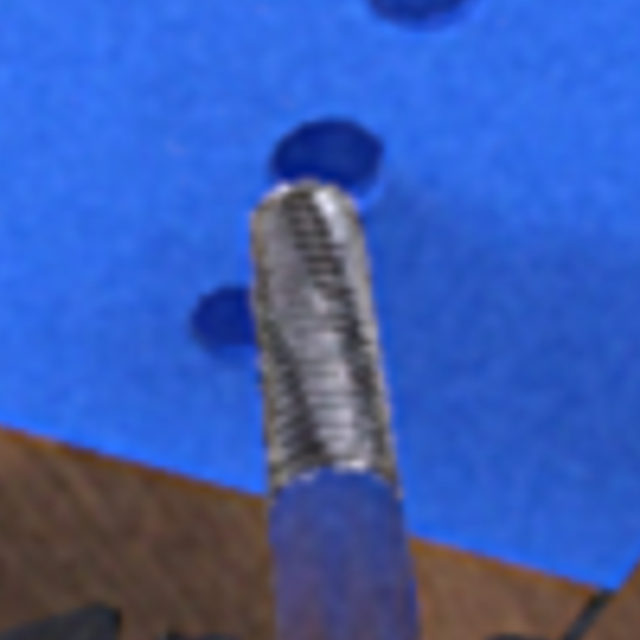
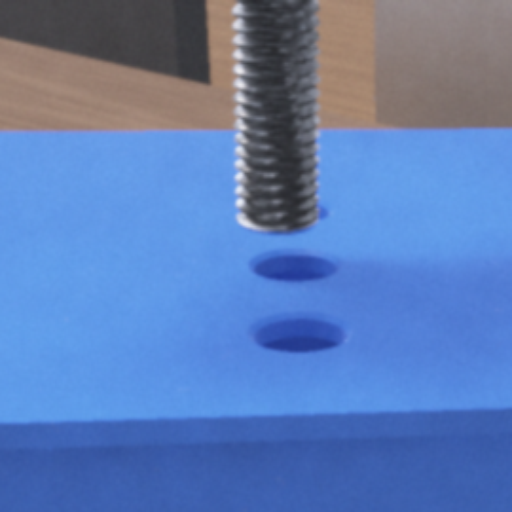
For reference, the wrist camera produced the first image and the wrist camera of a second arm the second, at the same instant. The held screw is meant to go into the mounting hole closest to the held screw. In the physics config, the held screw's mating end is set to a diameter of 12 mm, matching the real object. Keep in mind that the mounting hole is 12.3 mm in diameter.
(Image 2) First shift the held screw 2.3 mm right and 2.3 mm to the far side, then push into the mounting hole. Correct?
Yes. It's already straight, so go ahead.
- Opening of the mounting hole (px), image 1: [329, 168]
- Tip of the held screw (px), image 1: [305, 221]
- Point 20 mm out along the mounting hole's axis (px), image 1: [343, 296]
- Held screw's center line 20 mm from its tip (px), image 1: [320, 362]
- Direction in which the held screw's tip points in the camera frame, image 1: [-0.02, -0.53, 0.85]
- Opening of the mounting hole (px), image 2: [295, 264]
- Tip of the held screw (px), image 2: [278, 221]
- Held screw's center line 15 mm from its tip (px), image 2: [277, 118]
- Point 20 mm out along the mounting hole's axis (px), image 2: [291, 129]
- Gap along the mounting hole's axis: 7.3 mm
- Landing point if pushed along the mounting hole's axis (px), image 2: [279, 270]
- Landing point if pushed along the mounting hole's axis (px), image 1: [301, 177]
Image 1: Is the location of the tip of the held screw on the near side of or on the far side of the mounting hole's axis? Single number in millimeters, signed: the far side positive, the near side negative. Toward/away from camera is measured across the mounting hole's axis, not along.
0.9
